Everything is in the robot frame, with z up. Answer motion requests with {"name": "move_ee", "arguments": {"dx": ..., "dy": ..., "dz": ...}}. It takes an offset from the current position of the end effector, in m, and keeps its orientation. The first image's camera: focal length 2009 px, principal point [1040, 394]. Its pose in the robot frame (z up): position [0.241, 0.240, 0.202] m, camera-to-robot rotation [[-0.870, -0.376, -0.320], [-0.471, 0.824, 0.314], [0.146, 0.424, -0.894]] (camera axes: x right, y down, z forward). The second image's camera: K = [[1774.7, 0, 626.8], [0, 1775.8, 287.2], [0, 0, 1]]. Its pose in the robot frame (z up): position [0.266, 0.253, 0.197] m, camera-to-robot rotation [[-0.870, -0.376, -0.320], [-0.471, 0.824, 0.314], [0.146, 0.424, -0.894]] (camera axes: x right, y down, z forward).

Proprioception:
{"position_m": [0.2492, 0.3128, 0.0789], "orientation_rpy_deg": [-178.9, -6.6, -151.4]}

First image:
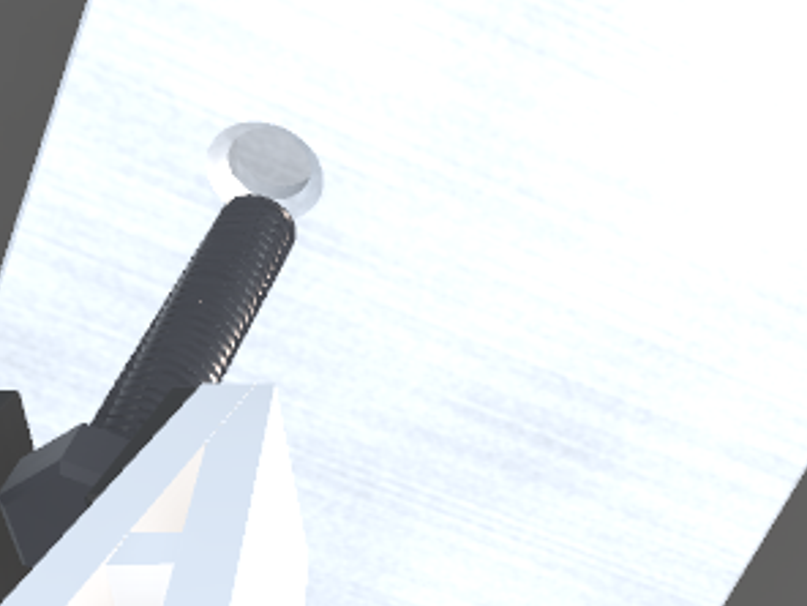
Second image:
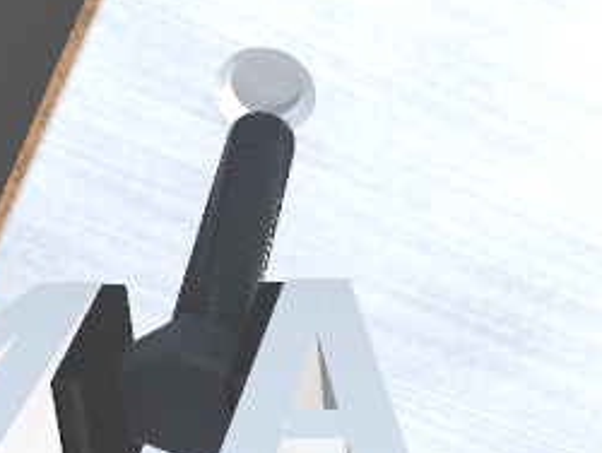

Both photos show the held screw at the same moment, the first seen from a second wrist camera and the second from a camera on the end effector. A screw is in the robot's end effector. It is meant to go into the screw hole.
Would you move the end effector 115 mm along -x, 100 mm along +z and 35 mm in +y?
{"name": "move_ee", "arguments": {"dx": -0.1150, "dy": 0.0350, "dz": 0.1000}}
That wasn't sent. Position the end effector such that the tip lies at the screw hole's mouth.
{"name": "move_ee", "arguments": {"dx": 0.0012, "dy": -0.0031, "dz": -0.0030}}
